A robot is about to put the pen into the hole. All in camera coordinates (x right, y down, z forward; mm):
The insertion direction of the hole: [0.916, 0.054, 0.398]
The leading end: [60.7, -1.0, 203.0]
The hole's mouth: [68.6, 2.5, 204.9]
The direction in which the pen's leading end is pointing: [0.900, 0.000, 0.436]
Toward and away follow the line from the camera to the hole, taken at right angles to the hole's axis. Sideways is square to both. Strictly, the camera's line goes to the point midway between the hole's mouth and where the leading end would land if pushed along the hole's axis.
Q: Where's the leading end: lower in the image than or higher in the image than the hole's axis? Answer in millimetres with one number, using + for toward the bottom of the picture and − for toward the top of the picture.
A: -3
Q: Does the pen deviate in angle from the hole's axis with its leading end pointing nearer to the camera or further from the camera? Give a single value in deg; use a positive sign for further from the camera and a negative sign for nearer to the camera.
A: 2.5
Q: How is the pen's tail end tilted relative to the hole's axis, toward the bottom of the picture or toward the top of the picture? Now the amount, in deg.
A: 3.0 degrees down
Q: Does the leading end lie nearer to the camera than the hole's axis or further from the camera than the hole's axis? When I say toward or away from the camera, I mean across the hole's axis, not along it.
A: Further
